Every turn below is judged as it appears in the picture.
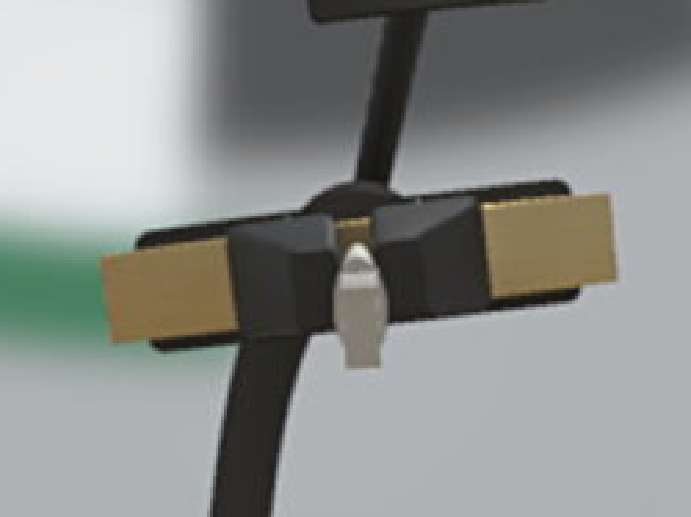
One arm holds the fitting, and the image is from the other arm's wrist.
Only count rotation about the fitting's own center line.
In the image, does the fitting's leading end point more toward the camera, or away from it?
Toward

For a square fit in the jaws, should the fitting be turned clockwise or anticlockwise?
Anticlockwise
